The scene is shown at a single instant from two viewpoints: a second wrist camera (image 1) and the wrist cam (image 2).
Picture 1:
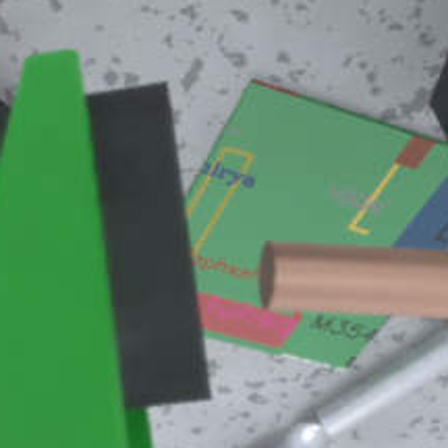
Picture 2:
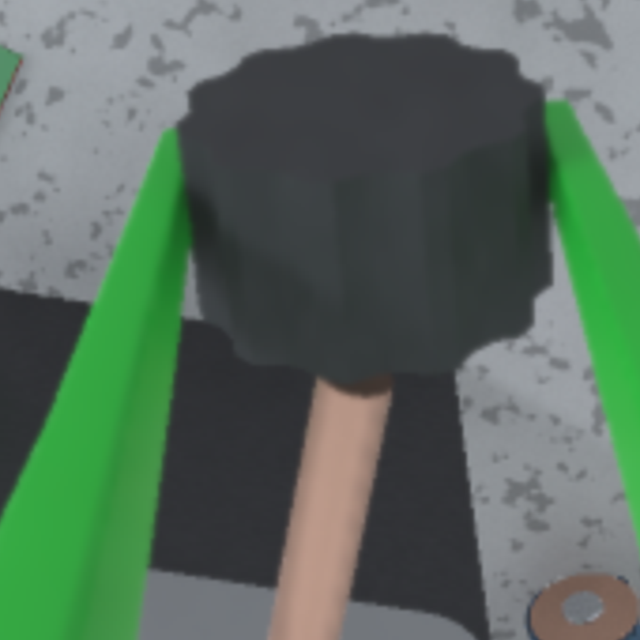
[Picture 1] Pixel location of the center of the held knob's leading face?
(189, 239)
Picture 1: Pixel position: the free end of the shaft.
(266, 275)
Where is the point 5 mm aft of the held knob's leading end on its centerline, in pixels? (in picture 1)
(140, 246)
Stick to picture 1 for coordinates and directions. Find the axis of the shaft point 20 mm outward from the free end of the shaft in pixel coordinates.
(61, 264)
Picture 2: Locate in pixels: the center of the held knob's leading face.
(373, 283)
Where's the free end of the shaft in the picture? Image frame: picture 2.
(356, 376)
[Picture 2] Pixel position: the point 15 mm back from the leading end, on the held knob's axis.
(360, 131)
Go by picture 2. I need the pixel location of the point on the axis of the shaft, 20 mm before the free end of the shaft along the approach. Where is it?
(395, 176)
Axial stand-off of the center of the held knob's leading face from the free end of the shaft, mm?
7 mm
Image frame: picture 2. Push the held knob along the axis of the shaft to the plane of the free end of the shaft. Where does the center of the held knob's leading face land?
(360, 351)
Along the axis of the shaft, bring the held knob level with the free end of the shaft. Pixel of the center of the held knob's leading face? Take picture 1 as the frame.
(261, 243)
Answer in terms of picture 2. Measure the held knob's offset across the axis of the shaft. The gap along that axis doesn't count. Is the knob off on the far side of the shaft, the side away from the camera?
Yes
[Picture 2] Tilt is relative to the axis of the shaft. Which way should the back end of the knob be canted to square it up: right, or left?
It should be canted right.
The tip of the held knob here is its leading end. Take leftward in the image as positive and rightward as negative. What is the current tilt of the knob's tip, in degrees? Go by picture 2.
-14°
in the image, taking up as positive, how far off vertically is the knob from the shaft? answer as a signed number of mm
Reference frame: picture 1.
+3 mm
